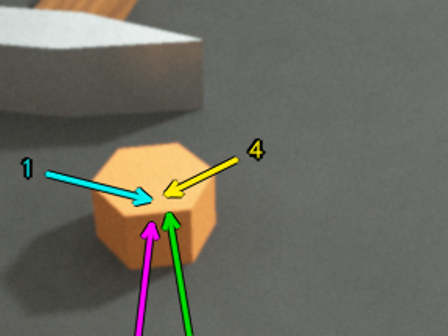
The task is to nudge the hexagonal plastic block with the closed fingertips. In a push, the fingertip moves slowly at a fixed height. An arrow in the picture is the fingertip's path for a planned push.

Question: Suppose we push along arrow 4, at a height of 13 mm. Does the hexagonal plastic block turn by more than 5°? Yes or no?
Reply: No
